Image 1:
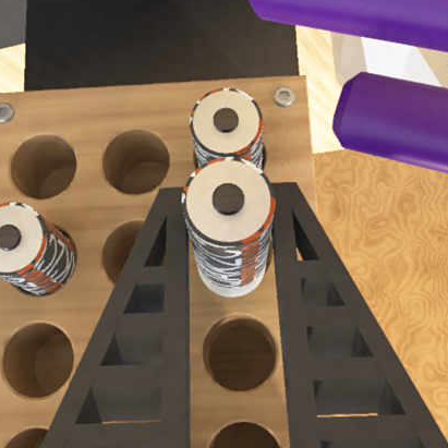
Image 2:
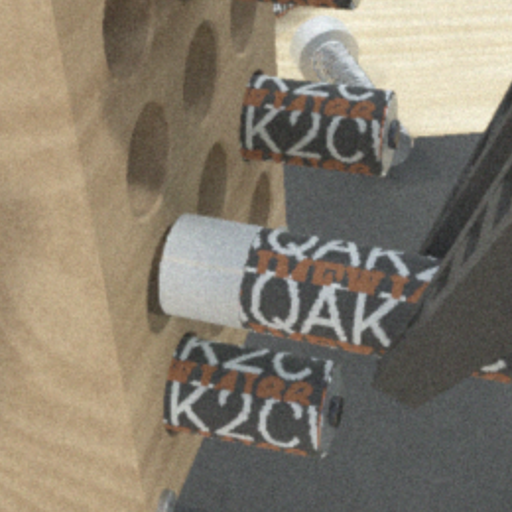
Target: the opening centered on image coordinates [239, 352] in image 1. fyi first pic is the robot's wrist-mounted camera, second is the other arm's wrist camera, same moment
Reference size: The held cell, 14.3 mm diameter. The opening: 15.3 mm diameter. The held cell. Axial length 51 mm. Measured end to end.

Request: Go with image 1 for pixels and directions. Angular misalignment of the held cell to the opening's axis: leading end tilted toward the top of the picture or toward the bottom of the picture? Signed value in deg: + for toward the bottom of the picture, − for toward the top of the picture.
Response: 2
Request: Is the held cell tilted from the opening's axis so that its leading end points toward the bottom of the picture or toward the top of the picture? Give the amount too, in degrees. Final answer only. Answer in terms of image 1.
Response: 2° down
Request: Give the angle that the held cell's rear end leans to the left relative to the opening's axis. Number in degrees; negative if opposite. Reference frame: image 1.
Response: -1
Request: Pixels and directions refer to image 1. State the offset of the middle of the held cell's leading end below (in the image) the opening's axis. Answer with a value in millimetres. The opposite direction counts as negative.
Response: -18.1
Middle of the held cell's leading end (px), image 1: (231, 263)
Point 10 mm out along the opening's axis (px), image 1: (238, 349)
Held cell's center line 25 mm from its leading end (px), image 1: (230, 236)
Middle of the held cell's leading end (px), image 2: (175, 263)
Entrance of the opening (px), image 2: (151, 160)
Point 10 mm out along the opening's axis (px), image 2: (223, 169)
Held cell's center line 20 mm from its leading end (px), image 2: (313, 289)
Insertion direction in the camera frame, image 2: [-0.96, -0.13, 0.25]
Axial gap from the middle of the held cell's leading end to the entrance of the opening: 1.2 mm
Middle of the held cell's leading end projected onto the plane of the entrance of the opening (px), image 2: (167, 261)
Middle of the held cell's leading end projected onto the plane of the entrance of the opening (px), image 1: (231, 264)
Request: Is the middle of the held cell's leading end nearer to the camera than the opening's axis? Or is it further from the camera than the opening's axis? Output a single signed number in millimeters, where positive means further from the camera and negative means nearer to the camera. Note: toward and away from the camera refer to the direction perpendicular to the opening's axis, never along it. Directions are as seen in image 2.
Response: 12.4
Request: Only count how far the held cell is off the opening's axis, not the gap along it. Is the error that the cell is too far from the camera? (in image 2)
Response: Yes
